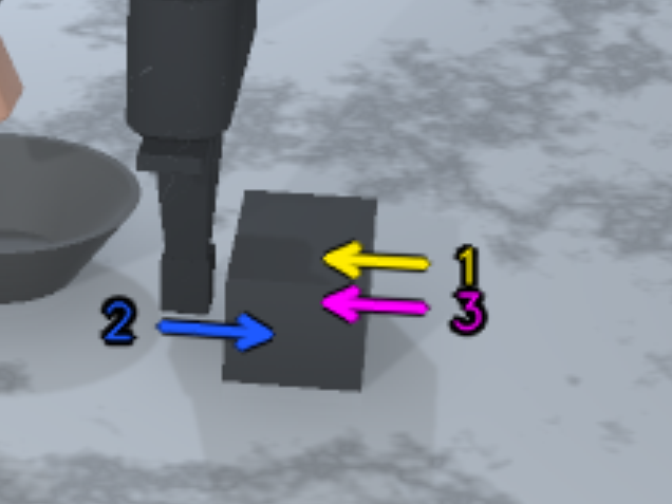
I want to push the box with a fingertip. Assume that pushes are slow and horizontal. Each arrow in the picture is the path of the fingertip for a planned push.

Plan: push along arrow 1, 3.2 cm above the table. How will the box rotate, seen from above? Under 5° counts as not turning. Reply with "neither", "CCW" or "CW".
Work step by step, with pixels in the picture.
The push goes from [423, 263] to [330, 258].
In the picture, it goes mostly left.
The center of mass is at [301, 287]. Projected to the push's height, it's at [303, 256].
The push's line passes through the center of mass.
Pushing left, through the center of mass, slides it with almost no turn.
Answer: neither
